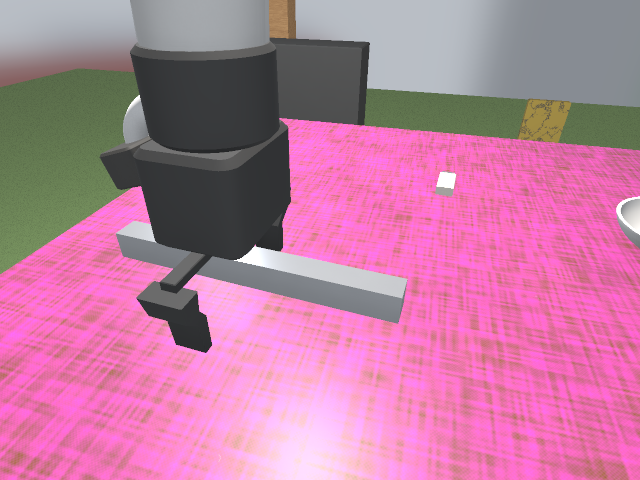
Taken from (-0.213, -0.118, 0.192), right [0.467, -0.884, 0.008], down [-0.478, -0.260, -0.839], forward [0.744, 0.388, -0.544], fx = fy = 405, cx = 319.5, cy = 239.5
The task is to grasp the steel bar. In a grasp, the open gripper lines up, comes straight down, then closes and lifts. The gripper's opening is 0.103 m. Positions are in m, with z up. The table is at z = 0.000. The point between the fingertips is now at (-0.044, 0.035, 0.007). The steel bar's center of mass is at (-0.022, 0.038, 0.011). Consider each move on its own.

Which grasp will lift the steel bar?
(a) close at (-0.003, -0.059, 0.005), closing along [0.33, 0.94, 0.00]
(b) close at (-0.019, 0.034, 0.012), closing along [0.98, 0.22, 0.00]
(b)

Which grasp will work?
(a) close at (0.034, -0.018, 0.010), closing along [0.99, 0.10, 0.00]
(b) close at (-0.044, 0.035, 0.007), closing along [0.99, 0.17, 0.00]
(b)

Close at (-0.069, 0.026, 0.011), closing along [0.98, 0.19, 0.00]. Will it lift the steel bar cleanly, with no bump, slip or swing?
No.
